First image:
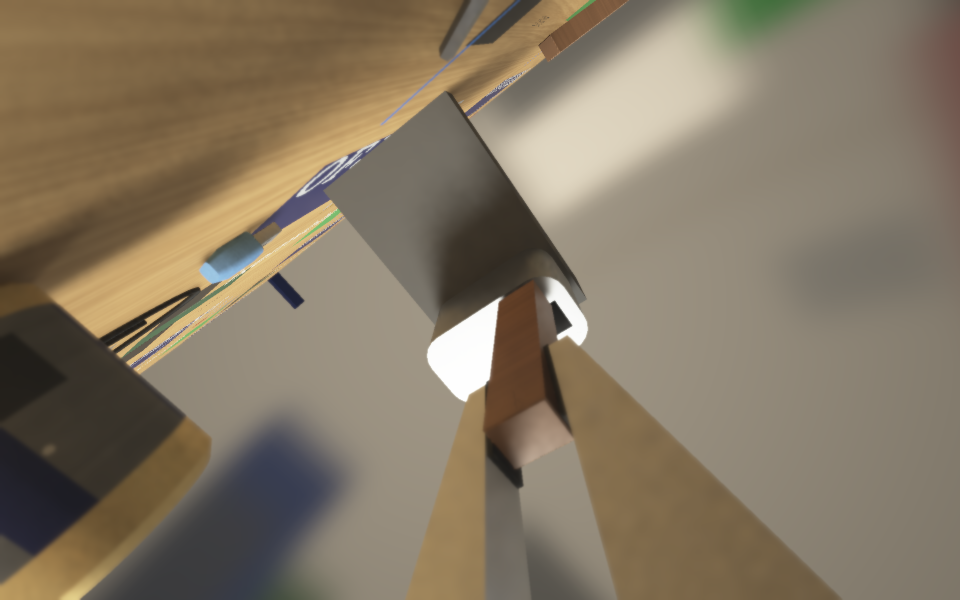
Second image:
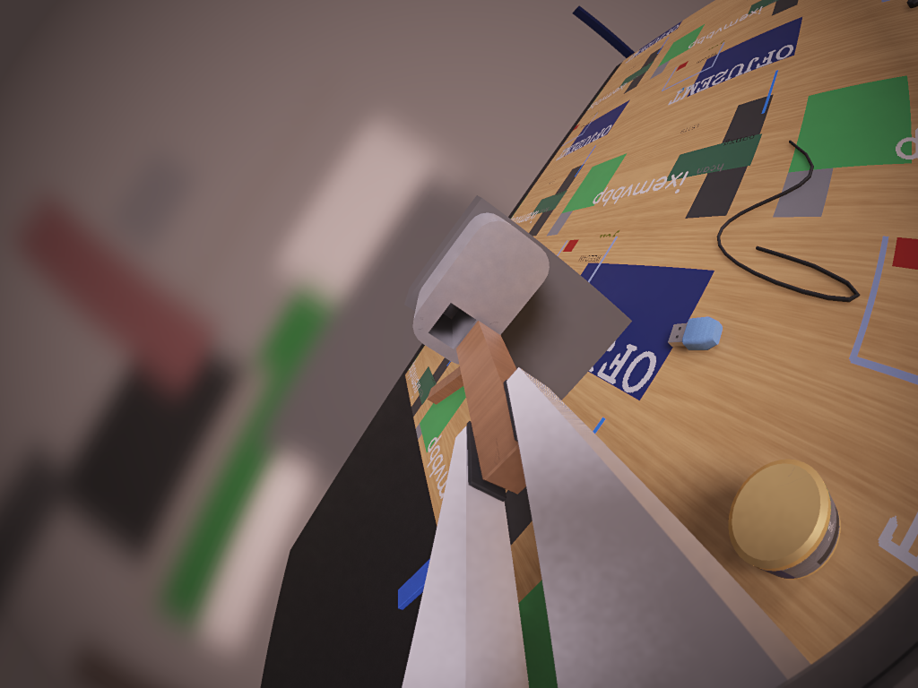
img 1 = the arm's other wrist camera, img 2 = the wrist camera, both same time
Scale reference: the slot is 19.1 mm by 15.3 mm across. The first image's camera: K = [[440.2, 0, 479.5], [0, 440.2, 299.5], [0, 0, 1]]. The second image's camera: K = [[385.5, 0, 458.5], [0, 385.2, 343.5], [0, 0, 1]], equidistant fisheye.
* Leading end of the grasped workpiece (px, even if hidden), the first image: [524, 303]
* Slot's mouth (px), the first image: [545, 324]
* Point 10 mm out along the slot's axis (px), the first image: [548, 334]
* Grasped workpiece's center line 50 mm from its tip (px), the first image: [526, 357]
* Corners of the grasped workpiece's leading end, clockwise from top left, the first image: [500, 301], [532, 280], [549, 304], [516, 324]
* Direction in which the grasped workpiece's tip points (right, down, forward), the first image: [0.08, -0.35, 0.93]
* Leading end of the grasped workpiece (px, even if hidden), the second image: [478, 341]
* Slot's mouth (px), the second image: [452, 326]
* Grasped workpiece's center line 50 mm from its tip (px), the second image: [496, 397]
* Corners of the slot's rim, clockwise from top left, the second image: [450, 302], [476, 319], [453, 349], [428, 332]
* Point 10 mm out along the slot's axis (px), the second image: [452, 334]
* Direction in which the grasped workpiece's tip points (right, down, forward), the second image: [-0.10, -0.42, 0.90]
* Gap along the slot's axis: 2.1 mm
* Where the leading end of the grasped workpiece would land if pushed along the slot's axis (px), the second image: [477, 339]
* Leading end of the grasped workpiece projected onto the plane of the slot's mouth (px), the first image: [524, 301]
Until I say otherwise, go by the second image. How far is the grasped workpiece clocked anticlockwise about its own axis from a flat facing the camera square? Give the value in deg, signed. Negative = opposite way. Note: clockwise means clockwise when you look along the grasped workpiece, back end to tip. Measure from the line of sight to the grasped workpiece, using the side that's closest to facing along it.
36
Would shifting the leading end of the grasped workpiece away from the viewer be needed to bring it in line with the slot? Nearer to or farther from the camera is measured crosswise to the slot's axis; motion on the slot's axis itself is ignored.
No
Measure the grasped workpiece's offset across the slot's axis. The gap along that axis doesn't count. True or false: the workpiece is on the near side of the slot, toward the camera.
False
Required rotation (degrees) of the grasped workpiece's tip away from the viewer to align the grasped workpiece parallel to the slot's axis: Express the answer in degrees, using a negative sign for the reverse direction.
1
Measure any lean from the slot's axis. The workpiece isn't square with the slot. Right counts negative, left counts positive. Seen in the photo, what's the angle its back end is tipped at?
-3°
